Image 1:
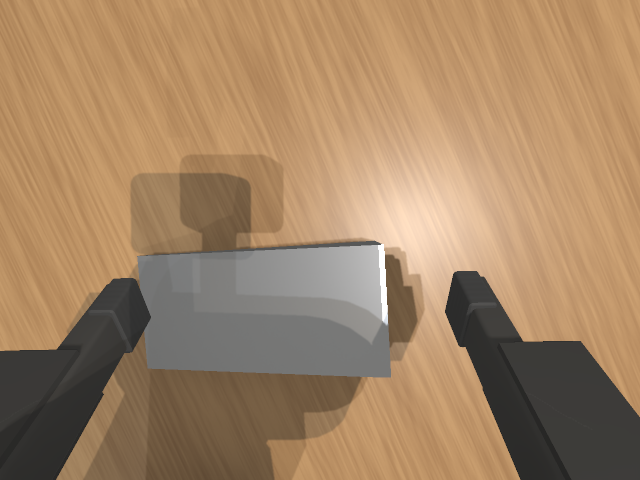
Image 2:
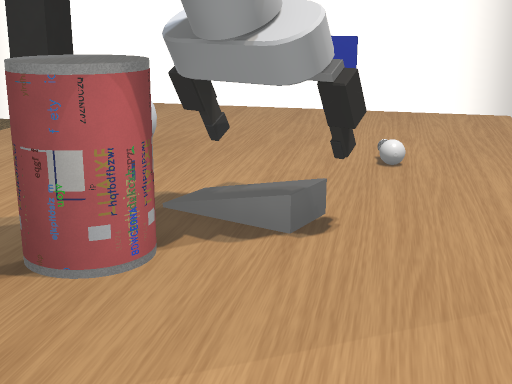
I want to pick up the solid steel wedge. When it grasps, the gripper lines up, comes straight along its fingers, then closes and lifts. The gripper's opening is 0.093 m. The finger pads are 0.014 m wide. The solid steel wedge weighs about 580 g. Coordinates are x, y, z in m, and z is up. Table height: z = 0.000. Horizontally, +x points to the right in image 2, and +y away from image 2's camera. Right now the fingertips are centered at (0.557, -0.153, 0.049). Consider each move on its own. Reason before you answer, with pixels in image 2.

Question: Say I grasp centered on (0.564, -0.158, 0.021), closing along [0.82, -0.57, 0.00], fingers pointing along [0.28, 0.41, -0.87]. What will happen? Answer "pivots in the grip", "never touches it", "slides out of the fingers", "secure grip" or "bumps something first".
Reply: Open fingertips: (233, 174) and (348, 194)
Their height above the table: 0.021 m
Way in: clear.
The fingers overlap it by 0.009 m from their tips.
They meet a corner or a slope.
That's too steep for friction to hold.
Answer: slides out of the fingers

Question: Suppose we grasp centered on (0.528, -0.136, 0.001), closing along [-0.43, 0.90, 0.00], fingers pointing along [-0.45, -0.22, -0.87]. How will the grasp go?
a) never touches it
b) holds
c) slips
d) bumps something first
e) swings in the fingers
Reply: Open fingertips: (212, 186) and (264, 220)
Their height above the table: 0.001 m
Way in: a finger hits the solid steel wedge at (298, 186).
Answer: d

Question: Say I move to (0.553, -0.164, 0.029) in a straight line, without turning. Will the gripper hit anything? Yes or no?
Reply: Path of the gripper's tip: (278, 141) to (272, 174)
Height above the table: 0.049 m to 0.029 m
Nothing is in the way.
Answer: No
